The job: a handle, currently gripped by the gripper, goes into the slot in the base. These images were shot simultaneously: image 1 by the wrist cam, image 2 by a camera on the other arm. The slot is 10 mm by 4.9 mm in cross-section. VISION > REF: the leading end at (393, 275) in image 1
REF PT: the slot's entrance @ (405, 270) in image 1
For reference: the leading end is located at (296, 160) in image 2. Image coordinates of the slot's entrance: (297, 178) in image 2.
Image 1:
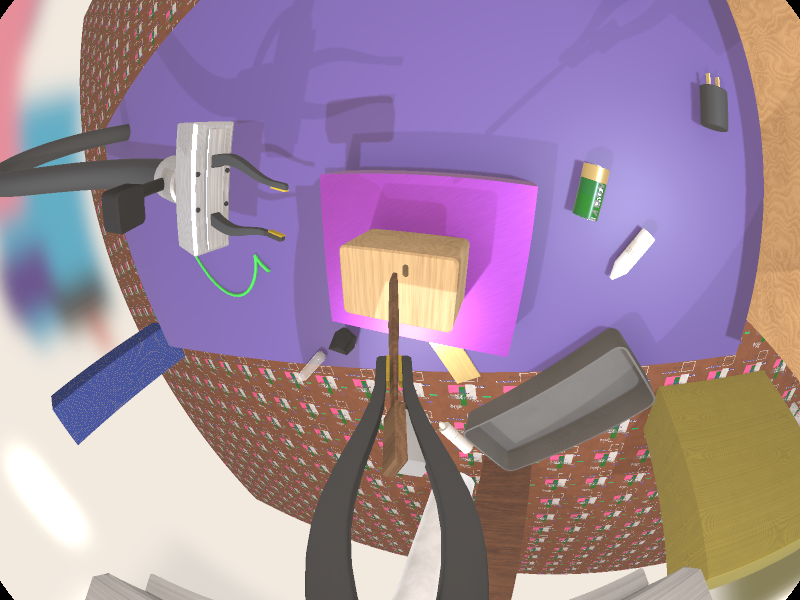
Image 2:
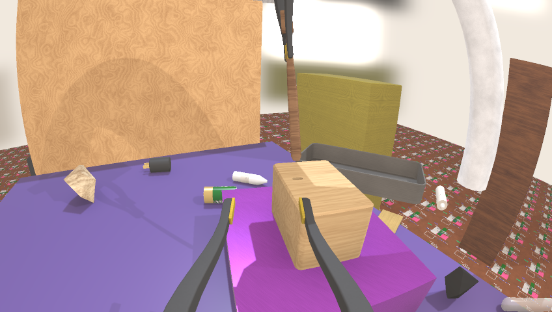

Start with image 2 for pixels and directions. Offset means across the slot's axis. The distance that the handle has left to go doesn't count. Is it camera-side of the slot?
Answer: Yes.

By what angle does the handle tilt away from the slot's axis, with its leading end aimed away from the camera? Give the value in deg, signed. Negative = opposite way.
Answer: -20

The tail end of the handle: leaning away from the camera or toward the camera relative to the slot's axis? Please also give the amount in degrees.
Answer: Away, 20°

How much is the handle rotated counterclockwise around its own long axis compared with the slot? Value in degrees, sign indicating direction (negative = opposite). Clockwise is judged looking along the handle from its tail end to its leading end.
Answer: -22

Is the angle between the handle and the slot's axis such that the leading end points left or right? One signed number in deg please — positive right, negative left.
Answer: 7

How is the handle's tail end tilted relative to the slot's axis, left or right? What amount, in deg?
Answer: Left, 7°

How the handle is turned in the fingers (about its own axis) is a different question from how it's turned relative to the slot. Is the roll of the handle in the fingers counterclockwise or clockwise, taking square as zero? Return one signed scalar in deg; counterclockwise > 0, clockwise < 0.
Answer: -22
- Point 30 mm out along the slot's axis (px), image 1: (390, 286)
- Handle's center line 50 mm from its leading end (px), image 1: (393, 312)
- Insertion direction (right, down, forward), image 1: [0.34, -0.43, 0.83]
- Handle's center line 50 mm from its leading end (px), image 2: (293, 103)
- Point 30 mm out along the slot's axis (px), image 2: (299, 147)
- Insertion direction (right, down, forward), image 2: [-0.03, 0.94, 0.35]
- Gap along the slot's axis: 18.7 mm
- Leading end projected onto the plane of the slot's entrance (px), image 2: (295, 180)
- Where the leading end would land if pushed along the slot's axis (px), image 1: (402, 266)
